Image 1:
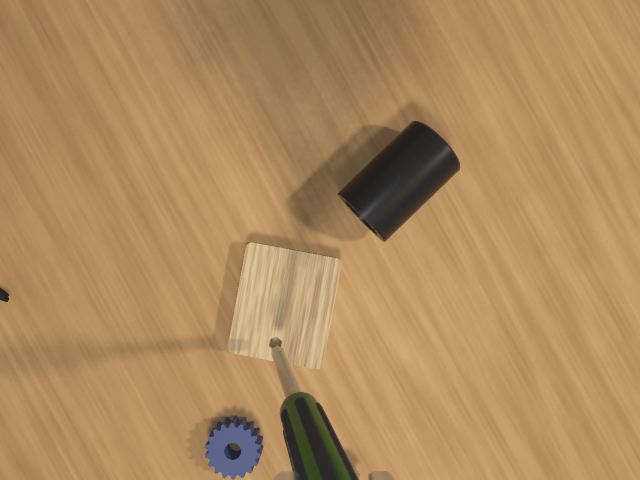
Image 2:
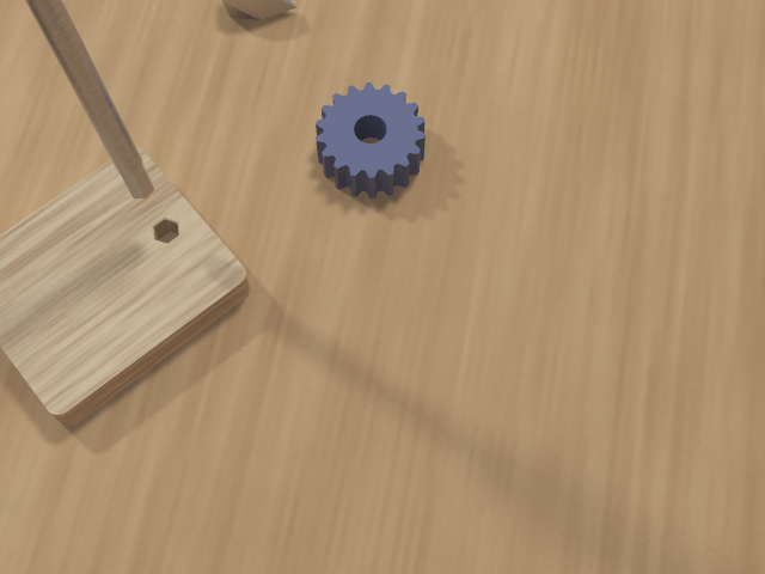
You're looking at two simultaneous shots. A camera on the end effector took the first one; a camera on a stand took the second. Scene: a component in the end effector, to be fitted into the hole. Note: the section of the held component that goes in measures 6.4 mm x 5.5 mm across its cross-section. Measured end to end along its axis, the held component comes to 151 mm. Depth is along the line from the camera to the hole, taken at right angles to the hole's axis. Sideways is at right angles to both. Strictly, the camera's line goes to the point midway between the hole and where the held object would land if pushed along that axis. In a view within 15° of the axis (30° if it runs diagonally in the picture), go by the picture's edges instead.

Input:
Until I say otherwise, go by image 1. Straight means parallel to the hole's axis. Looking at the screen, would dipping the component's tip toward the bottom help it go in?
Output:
Yes
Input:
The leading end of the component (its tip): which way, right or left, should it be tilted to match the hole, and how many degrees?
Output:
Right, 12°
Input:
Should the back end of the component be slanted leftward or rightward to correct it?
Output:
It should be slanted leftward.
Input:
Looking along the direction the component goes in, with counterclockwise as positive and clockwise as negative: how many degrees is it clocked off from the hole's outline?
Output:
11°
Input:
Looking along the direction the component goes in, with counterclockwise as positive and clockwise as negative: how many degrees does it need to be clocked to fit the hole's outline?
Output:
-11°
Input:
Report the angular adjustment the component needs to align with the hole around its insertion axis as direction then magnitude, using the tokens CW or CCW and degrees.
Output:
CW 11
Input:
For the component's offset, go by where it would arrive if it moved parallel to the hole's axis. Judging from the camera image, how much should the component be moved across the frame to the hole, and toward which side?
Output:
3 mm toward the left
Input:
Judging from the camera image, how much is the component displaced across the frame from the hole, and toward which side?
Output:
3 mm toward the right
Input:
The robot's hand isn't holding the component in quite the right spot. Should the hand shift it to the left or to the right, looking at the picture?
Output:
It should shift it to the left.
